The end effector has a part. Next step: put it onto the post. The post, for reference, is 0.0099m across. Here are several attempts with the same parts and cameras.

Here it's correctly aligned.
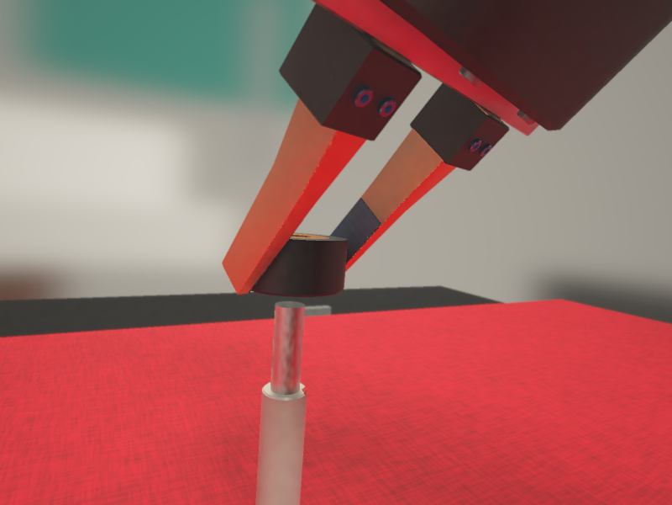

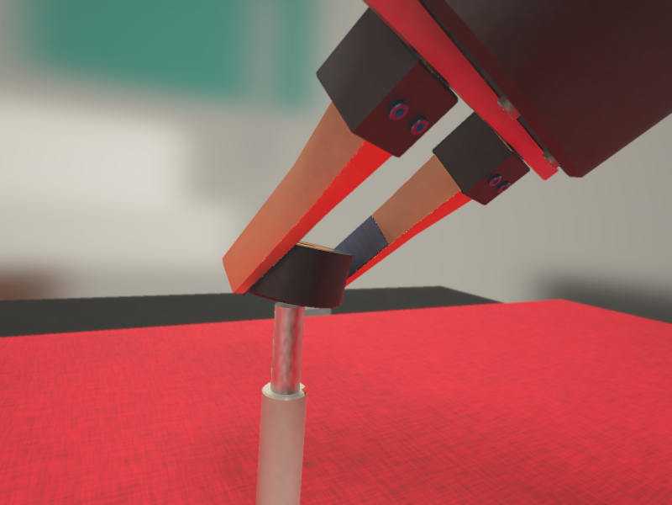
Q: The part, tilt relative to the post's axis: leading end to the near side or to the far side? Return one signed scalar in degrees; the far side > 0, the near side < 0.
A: -2
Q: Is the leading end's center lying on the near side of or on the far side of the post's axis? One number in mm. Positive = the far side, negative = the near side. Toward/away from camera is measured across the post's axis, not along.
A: -4
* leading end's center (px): [288, 293]
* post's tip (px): [290, 304]

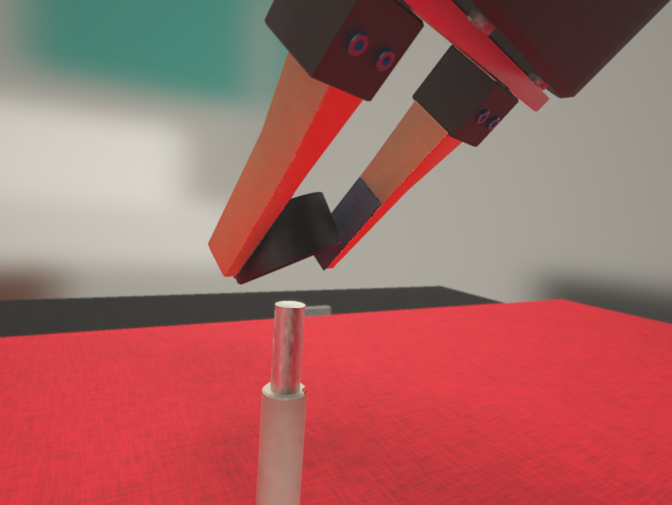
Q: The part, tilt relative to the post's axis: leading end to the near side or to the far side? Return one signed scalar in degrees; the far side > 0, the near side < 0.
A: -7
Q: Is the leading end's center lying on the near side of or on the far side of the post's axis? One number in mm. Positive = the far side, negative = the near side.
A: -7
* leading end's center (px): [291, 263]
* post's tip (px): [290, 304]

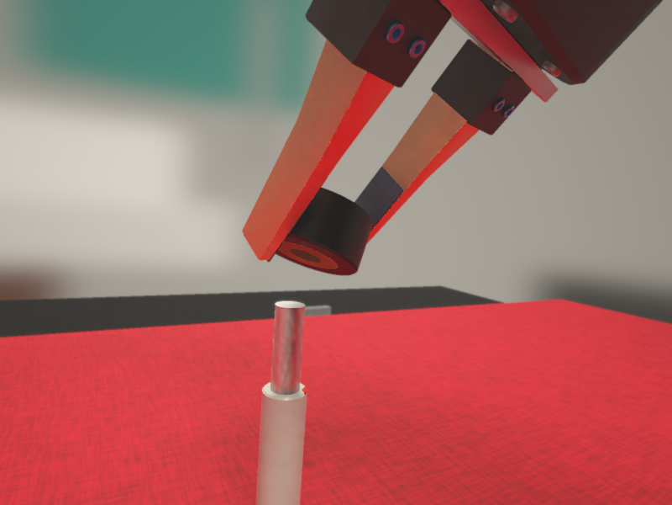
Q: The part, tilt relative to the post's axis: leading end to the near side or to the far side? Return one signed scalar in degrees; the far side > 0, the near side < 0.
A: -20
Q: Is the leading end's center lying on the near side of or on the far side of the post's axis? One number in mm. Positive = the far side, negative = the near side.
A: -4
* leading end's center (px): [305, 255]
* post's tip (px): [290, 304]

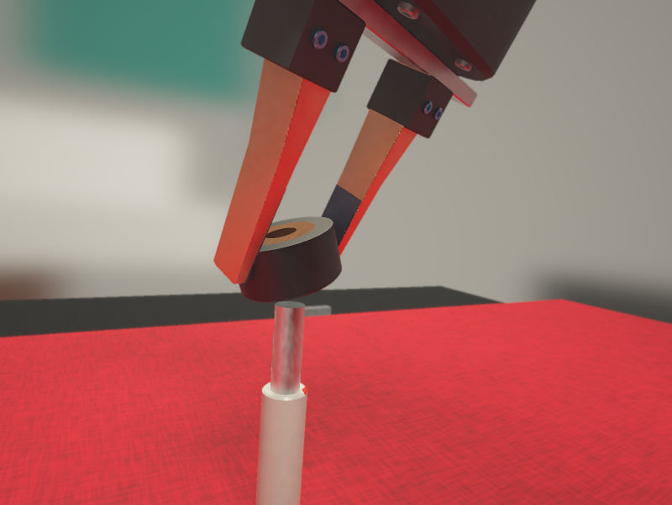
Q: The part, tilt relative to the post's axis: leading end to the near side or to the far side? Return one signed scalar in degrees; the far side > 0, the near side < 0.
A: 12
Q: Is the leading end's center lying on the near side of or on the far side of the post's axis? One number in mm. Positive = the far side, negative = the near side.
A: 4
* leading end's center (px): [292, 279]
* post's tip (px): [290, 304]

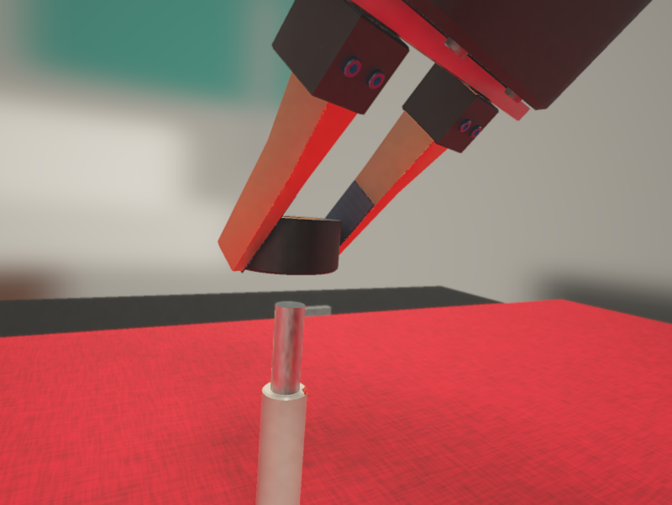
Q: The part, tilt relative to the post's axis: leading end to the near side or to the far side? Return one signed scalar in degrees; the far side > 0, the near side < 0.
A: 1
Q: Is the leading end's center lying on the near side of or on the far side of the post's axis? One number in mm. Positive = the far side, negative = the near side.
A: 3
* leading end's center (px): [286, 266]
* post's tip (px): [290, 304]

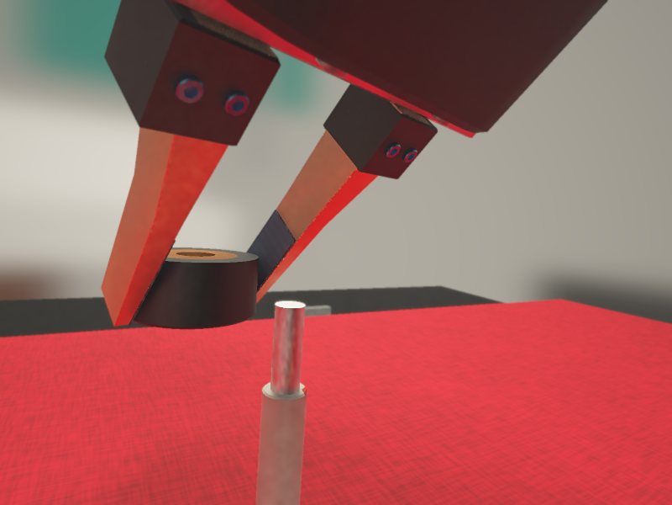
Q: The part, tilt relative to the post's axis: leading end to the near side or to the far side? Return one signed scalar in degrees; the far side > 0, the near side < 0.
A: 0
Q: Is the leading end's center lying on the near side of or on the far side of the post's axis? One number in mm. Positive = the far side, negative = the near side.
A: -13
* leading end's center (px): [193, 312]
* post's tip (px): [290, 304]

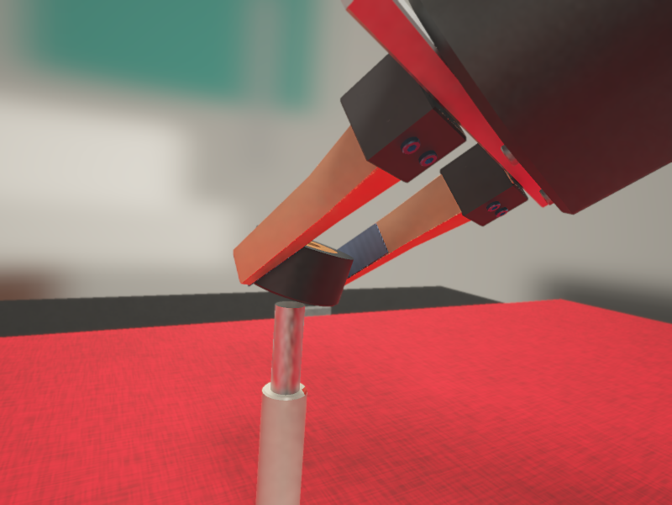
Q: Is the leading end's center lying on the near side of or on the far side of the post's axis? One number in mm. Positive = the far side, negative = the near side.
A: 6
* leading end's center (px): [290, 287]
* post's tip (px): [290, 304]
